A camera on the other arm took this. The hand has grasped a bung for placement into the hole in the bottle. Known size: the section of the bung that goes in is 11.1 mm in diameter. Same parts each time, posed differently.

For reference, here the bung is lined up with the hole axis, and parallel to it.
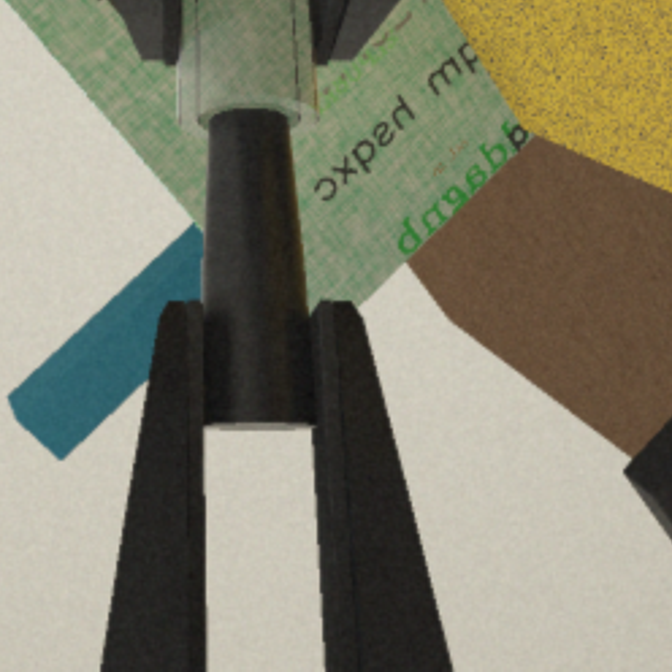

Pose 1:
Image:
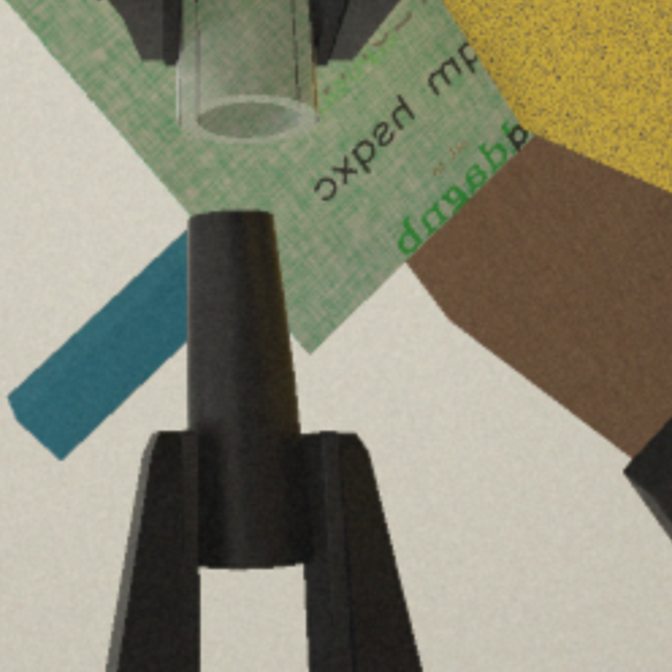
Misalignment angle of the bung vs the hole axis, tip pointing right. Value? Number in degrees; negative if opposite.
-2

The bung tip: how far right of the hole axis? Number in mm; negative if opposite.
-2

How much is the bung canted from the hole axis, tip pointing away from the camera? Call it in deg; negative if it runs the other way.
-5

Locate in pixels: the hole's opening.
[248, 120]

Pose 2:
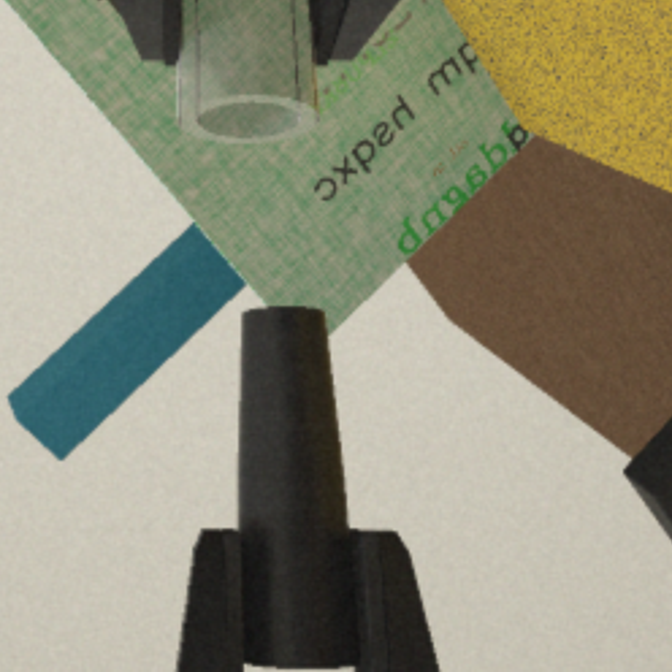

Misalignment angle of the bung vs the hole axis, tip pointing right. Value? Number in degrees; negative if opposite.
0

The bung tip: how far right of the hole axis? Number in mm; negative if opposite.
3

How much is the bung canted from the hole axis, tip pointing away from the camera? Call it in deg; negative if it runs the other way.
0

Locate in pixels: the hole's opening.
[248, 120]

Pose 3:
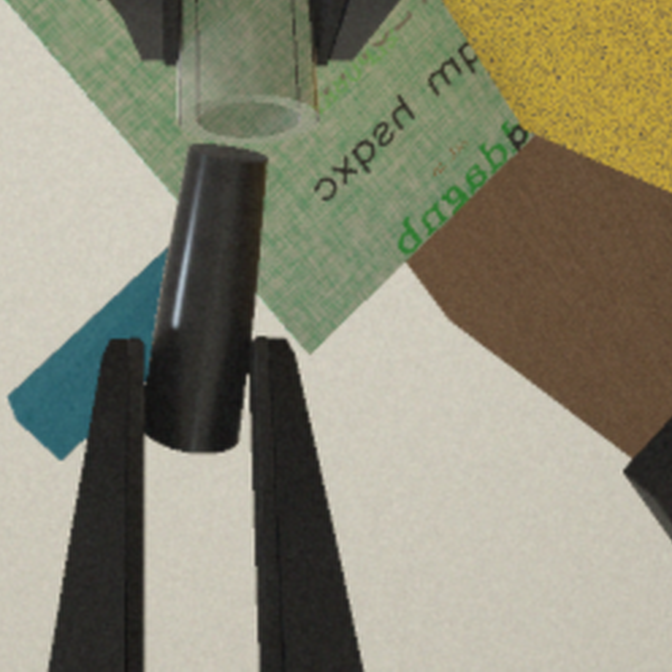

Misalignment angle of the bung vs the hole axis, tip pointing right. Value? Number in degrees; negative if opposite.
9

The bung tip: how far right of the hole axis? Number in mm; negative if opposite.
-2

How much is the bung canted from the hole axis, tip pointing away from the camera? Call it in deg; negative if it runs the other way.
-28

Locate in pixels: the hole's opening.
[248, 120]
